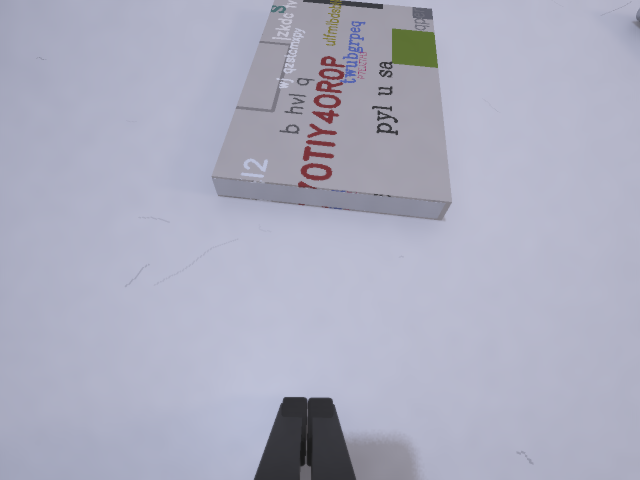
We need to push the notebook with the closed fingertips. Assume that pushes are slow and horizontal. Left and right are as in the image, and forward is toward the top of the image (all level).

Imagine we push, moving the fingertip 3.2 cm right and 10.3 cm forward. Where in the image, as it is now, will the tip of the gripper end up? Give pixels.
[386, 145]

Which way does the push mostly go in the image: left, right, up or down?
up

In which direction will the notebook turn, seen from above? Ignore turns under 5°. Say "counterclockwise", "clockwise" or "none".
counterclockwise

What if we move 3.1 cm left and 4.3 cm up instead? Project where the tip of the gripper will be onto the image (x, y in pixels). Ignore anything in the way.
[132, 379]
